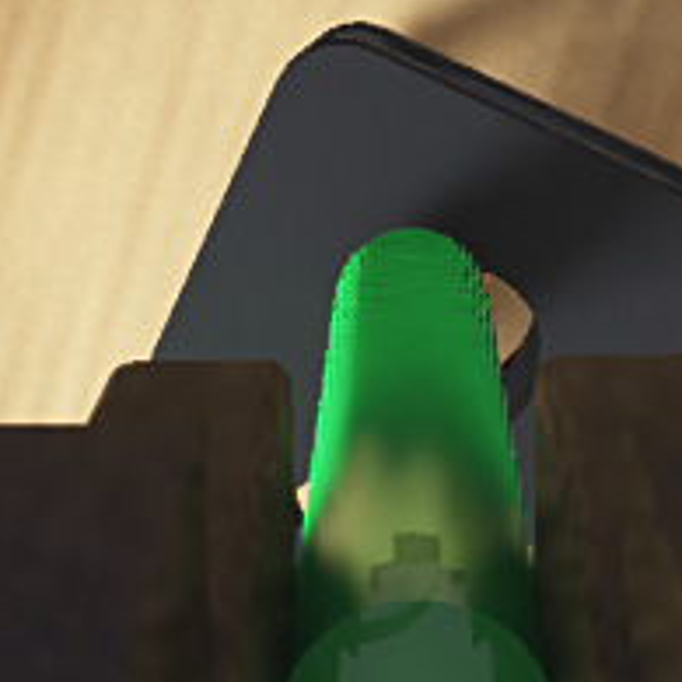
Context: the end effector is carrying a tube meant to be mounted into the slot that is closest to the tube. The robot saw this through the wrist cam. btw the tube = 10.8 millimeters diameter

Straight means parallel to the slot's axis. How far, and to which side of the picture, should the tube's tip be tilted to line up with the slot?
2° to the right
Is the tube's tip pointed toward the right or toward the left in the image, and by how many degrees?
Toward the left, 2°
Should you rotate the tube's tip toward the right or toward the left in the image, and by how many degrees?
Toward the right, 2°
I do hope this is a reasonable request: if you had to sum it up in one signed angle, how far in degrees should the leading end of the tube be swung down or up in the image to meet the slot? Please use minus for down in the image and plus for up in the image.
-2°
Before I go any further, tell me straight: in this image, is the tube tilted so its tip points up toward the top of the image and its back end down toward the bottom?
Yes
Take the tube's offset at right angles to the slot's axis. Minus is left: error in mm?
-2.8 mm
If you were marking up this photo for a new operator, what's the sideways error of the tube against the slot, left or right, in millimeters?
Left, 2.8 mm
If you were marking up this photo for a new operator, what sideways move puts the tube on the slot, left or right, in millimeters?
Right, 2.8 mm
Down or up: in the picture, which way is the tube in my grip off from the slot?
up
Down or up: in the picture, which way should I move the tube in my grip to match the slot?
down
